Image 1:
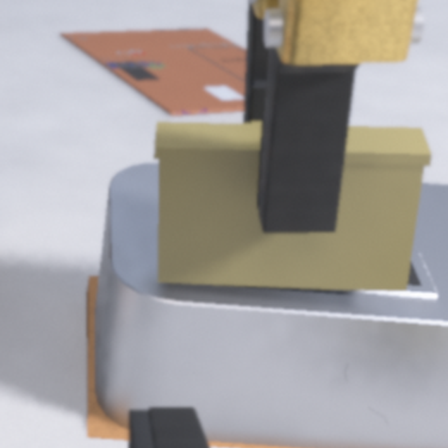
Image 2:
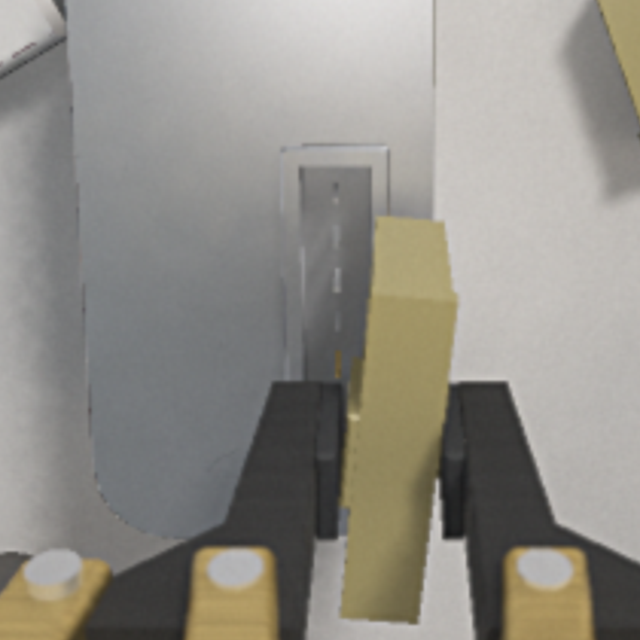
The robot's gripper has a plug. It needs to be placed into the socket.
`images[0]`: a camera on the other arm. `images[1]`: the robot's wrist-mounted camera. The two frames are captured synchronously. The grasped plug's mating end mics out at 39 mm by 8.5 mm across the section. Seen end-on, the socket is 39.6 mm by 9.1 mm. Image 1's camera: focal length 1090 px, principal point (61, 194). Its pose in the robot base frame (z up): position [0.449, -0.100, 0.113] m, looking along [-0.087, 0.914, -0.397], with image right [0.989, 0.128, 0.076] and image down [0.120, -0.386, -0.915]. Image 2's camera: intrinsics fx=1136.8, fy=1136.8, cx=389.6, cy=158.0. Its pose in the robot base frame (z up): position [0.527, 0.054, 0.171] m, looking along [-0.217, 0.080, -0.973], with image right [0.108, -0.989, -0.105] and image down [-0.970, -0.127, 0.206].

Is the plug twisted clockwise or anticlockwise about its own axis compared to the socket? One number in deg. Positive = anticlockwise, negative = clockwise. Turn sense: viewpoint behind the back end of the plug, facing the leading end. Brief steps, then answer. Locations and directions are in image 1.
Across its leading end, its midline runs from (158, 269) to (402, 278)
Matched to the socket, that would run from (158, 275) to (399, 272)
So it's rolled about 5° clockwise
Final answer: -5
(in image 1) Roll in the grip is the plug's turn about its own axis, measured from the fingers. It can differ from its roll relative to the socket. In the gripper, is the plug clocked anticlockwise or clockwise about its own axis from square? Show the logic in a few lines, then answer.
Across its leading end, its midline runs from (158, 269) to (402, 278)
Square in the fingers, that would run from (158, 275) to (399, 272)
So it's rolled about 5° clockwise
Final answer: clockwise
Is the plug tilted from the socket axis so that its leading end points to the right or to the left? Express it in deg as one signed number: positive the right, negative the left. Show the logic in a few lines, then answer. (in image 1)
Leading end at (278, 273)
10 mm back along its center line: (282, 220)
If it were straight, that would be at (289, 222)
The difference has a component of 7.3 px to the left
At about 6.45 px/mm, that's 7.3 / 6.45 = 1.1 mm
Its back end leans asin(1.1 / 10) = 6° that way, so its leading end points to the right
Final answer: +6
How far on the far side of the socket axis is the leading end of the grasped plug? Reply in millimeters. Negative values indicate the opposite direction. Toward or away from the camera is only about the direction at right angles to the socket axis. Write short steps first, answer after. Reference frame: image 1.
Image 1: leading end at (278, 273), socket at (299, 261)
Image 2: leading end at (395, 358), socket at (337, 315)
Let g be the gap along the axis, d the offset away from image 1's camera, and s the offset to the right in image 1
s ≈ -2.9 mm
In image 1 it looks -2.7 mm out along the axis: 0.84 g + 0.54 d + 0.01 s = -2.7
In image 2 it looks 7.7 mm across the axis (right is positive): -0.97 d + 0.23 s = 7.7
Solving: g = 2.4 mm, d = -8.6 mm
Final answer: -8.6
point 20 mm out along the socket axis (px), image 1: (323, 159)
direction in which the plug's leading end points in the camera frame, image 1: [0.03, 0.87, 0.49]
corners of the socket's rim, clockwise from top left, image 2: (299, 166), (371, 165), (372, 455), (304, 456)
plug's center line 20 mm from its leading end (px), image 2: (396, 443)
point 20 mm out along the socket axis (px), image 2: (335, 375)
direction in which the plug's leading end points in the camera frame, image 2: [0.00, -0.31, 0.95]
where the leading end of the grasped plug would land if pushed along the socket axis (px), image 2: (394, 351)
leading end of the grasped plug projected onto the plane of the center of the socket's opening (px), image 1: (276, 285)
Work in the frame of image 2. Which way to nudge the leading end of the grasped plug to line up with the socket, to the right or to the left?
left
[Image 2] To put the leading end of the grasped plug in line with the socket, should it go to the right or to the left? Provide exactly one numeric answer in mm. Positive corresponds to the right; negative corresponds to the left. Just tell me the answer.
-7.3
